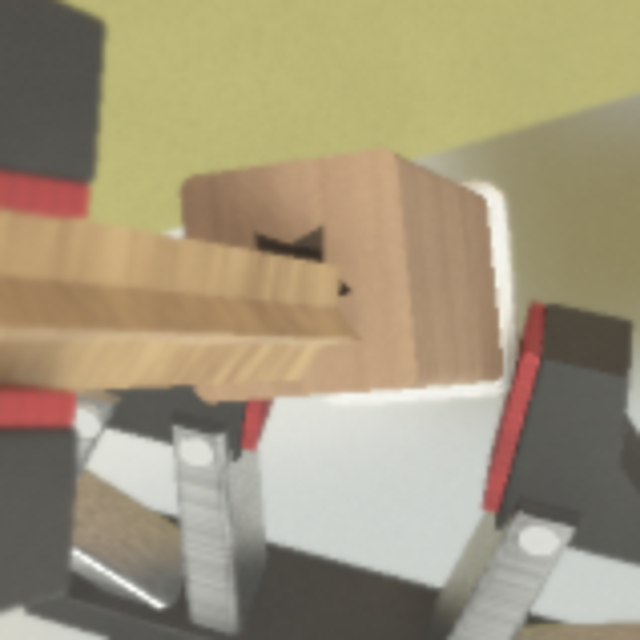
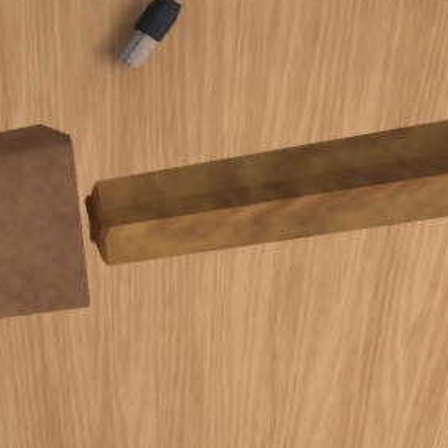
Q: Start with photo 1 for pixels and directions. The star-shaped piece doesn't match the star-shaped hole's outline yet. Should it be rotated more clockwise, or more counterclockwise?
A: It should be rotated more counterclockwise.
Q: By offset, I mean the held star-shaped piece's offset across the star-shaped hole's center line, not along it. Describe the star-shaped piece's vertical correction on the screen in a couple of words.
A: Move it up
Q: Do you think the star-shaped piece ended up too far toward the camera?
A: Yes
